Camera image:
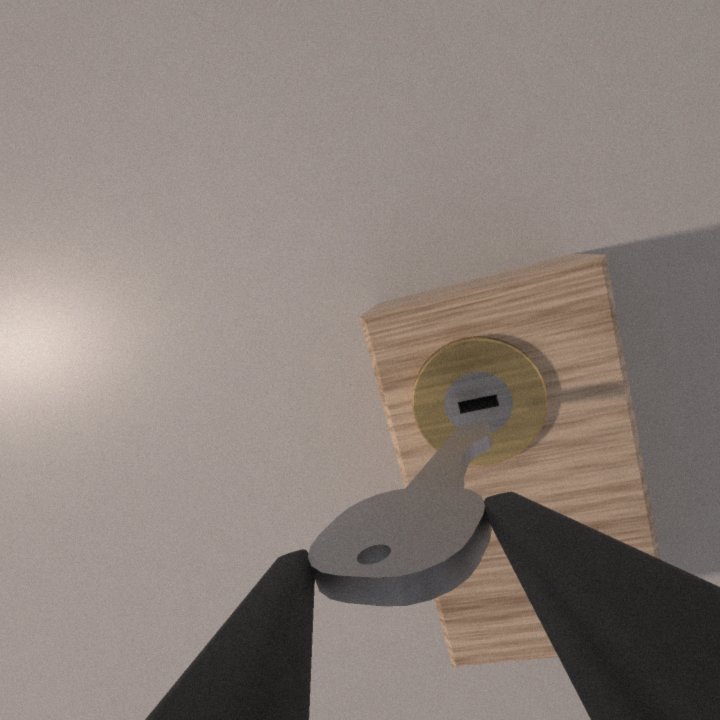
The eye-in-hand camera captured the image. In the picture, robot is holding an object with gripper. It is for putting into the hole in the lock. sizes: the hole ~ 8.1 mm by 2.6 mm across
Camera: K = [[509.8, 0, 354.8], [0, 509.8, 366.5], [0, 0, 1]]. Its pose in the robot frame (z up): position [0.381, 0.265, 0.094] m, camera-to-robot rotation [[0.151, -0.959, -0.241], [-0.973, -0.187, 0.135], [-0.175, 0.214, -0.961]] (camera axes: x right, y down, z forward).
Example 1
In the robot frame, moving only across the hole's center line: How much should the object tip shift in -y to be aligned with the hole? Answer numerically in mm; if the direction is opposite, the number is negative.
0
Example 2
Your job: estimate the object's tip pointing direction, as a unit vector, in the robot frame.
[0.11, -0.30, -0.95]
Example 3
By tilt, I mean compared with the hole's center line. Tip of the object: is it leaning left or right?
Right.
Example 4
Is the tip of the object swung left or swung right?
It's swung right.
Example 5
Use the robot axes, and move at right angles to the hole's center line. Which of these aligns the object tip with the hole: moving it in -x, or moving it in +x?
+x
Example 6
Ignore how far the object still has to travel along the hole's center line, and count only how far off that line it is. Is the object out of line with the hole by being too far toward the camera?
No
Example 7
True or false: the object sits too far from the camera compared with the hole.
True
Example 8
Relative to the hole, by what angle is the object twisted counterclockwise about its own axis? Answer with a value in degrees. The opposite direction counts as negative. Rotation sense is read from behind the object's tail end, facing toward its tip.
1.5
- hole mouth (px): (478, 404)
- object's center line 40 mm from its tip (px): (396, 542)
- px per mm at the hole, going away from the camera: 4.6
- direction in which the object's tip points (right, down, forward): [0.47, -0.26, 0.84]
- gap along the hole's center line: 11 mm
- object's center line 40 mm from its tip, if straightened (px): (506, 542)
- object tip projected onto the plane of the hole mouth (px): (479, 409)
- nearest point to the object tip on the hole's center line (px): (481, 420)
